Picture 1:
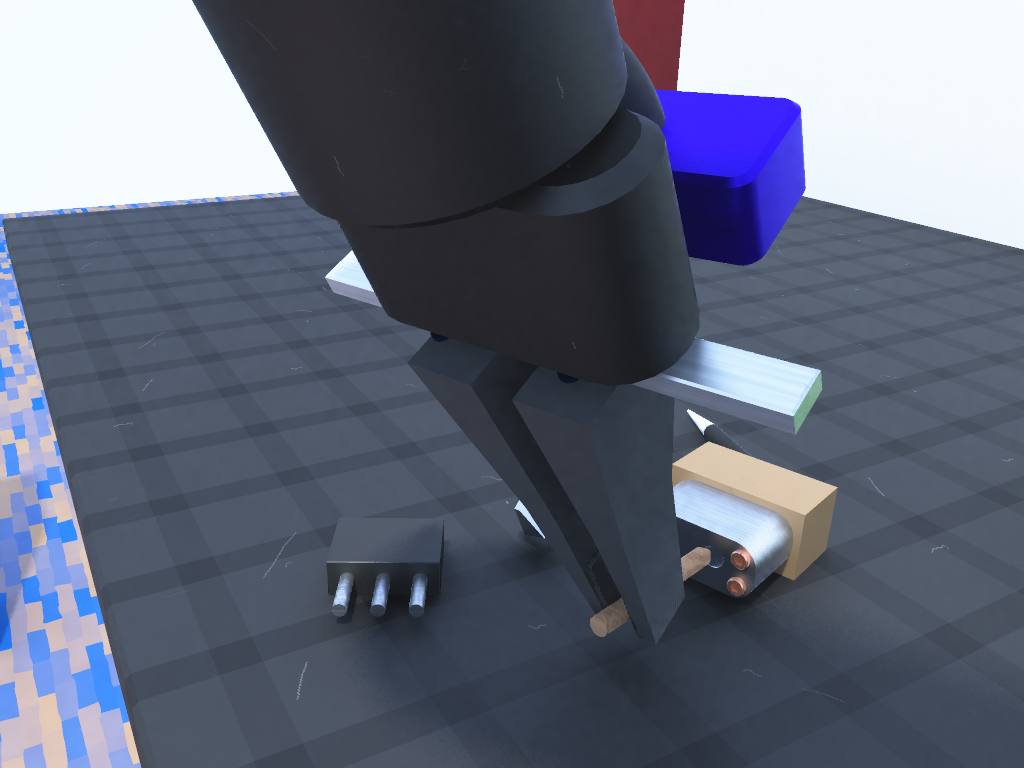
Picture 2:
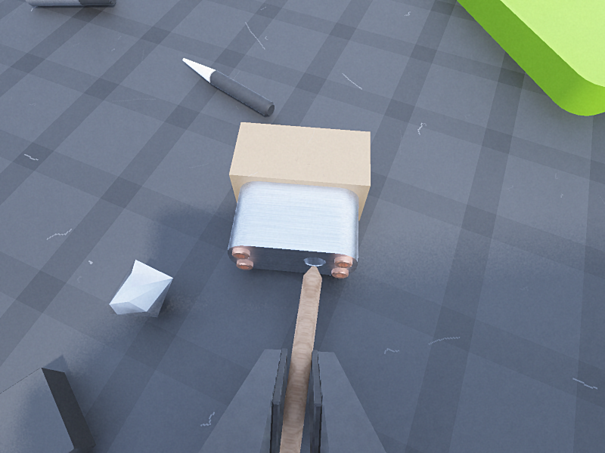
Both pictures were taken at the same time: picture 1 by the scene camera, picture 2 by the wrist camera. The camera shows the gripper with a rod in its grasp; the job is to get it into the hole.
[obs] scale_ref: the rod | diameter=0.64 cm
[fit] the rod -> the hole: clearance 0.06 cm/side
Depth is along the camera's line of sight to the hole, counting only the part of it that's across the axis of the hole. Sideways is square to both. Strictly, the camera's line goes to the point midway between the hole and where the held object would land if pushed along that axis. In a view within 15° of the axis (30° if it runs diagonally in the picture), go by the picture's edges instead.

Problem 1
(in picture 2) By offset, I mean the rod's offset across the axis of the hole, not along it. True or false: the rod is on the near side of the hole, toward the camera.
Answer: True
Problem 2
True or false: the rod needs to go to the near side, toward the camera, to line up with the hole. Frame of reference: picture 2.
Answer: False
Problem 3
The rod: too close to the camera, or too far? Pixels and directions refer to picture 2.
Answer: Too close
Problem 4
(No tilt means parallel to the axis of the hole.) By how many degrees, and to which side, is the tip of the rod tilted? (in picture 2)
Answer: 3° to the right
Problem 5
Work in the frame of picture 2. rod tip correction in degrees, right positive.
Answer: -3
